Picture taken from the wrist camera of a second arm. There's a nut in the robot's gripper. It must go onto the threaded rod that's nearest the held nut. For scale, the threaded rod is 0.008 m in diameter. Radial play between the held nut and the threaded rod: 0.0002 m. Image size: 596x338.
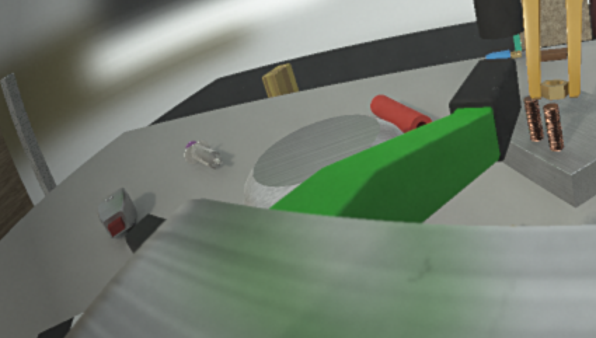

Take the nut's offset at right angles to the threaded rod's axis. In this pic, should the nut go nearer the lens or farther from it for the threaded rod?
Nearer
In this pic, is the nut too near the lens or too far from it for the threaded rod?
Too far
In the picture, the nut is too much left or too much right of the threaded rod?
Too much right
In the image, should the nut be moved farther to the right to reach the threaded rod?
No
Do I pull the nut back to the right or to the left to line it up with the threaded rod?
left
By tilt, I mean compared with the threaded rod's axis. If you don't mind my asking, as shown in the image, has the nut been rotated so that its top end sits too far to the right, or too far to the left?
Its top end sits 5° too far to the right.
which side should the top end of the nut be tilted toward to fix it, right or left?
left
